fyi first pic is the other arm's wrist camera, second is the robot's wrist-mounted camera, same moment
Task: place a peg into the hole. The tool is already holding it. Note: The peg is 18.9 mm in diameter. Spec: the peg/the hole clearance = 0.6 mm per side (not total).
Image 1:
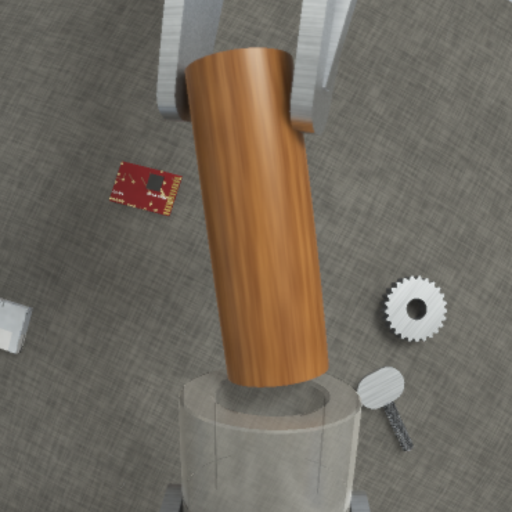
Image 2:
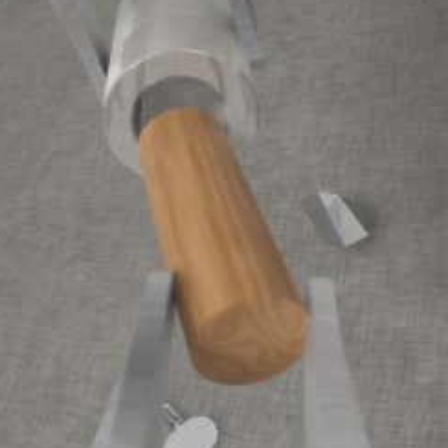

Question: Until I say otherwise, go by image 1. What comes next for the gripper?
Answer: Tilt the peg's back end 8.5° to the right and 2.3° toward the viewer, pivoting on its leading end. Shift the peg 0.13 cm to the left and 0.44 cm toward the viewer. Then push it straight in.

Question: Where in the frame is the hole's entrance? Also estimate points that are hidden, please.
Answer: (270, 392)

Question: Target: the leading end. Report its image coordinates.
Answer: (278, 370)

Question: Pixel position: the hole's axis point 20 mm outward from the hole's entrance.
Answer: (273, 282)

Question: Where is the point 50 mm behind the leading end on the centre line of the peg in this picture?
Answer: (243, 98)

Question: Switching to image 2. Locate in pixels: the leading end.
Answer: (182, 147)

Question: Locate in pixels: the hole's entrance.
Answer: (181, 121)

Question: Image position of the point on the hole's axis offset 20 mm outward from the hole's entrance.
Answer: (184, 175)

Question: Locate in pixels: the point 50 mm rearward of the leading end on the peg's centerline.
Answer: (241, 314)

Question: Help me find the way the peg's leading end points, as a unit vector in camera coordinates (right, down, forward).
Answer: [-0.23, -0.55, 0.80]

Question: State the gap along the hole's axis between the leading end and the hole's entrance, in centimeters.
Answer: 0.28 cm

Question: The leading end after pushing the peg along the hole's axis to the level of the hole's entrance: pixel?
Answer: (182, 140)

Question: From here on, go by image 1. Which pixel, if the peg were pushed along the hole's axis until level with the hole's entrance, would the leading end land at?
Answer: (277, 384)
